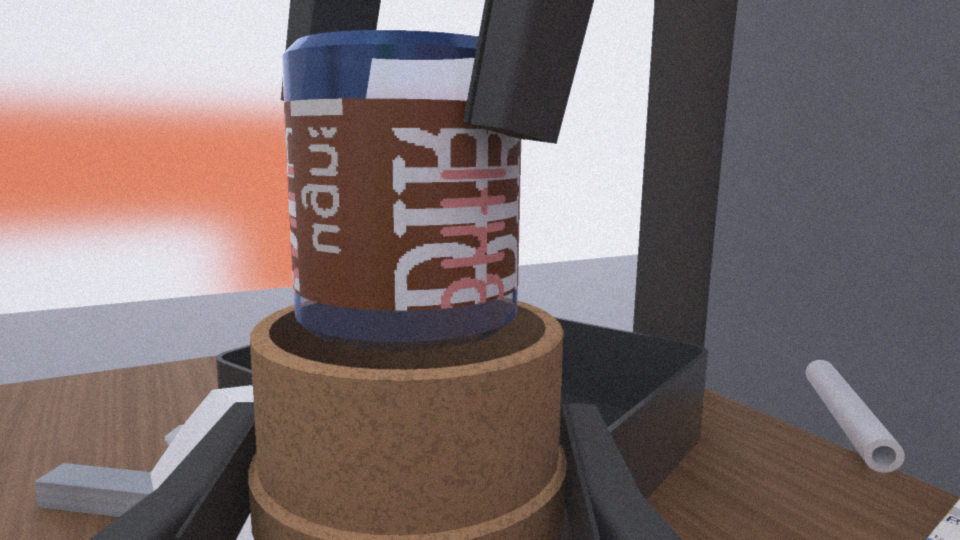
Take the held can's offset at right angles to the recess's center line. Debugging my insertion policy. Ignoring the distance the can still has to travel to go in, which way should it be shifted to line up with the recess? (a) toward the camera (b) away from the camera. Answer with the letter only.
a
